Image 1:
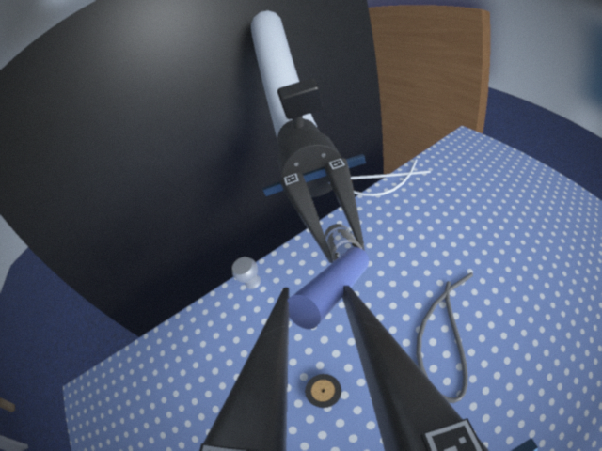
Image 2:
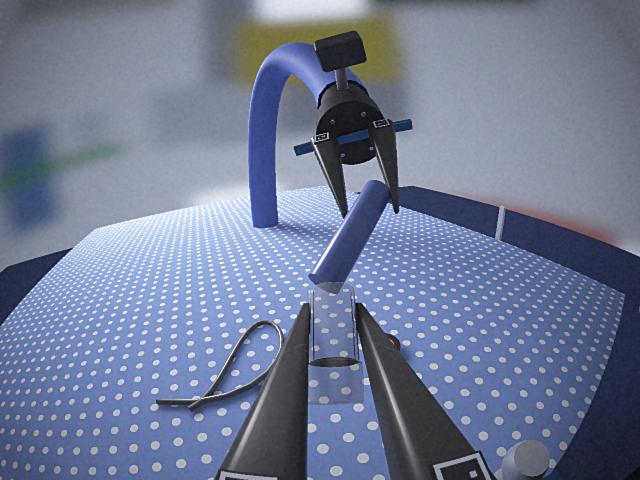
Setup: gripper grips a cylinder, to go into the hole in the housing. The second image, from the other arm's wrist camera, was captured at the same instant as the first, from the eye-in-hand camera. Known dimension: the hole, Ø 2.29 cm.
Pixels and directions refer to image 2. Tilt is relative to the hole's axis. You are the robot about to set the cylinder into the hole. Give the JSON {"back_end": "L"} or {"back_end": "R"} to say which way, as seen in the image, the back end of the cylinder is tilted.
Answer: {"back_end": "R"}
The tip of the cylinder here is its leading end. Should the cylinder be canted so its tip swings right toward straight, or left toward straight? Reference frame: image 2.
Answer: Right
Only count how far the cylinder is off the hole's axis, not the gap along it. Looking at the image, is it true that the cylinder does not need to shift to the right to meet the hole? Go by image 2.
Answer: No
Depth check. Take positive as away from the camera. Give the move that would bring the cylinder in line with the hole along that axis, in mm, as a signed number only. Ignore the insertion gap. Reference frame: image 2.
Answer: -3.4
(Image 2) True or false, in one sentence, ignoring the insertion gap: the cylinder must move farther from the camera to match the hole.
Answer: False, it must not move farther from the camera.
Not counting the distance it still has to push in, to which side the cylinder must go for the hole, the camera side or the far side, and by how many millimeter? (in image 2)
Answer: To the camera side, 3.4 mm.
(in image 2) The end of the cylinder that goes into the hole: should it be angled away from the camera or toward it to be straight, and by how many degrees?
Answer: Toward the camera, 5.5°
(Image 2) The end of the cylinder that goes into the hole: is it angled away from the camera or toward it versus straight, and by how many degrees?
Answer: Away from the camera, 5.5°
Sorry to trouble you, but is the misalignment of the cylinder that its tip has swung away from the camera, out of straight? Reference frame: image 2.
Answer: Yes
